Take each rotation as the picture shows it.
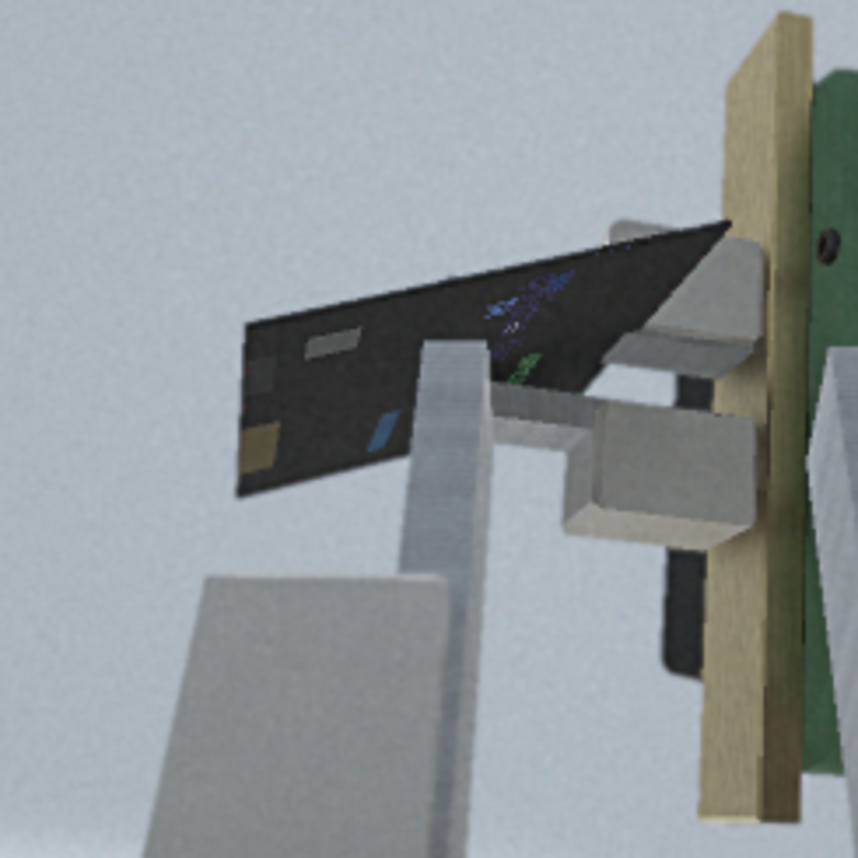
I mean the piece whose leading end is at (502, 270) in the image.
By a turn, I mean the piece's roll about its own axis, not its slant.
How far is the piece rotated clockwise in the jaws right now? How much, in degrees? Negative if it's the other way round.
-21.7
